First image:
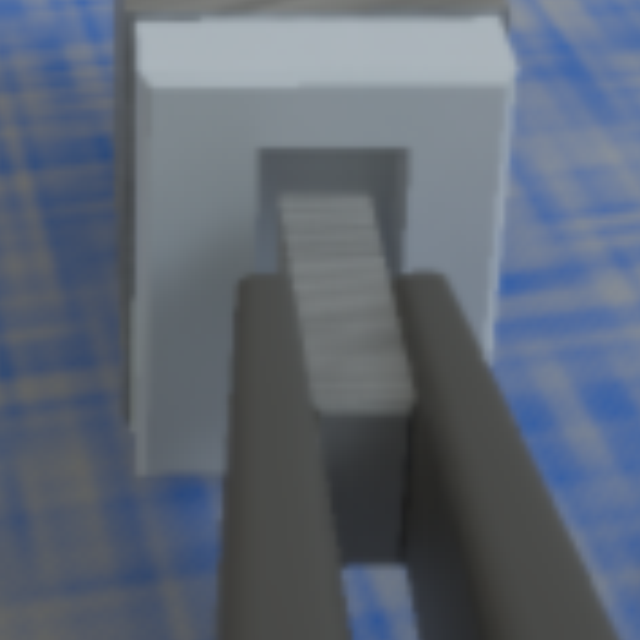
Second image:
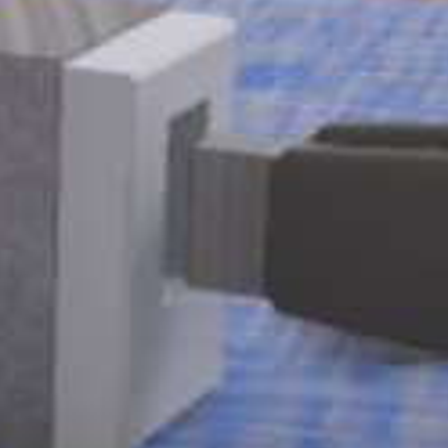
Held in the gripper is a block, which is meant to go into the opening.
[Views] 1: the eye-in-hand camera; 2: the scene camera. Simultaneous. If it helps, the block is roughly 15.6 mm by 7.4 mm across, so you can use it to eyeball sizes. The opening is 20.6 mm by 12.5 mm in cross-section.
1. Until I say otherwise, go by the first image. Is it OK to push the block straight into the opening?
Yes. It's lined up and straight, so push it straight in.
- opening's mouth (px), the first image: [329, 250]
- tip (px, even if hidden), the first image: [319, 267]
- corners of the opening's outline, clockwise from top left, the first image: [258, 148], [410, 146], [397, 348], [251, 349]
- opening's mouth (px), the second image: [185, 201]
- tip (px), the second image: [196, 209]
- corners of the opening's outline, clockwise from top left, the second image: [167, 119], [209, 95], [202, 280], [161, 309]
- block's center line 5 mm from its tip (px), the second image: [240, 214]
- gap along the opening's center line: 1.7 mm
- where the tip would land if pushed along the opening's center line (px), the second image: [182, 207]
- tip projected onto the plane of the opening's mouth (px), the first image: [317, 253]
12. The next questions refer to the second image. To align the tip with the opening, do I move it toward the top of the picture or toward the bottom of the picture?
up
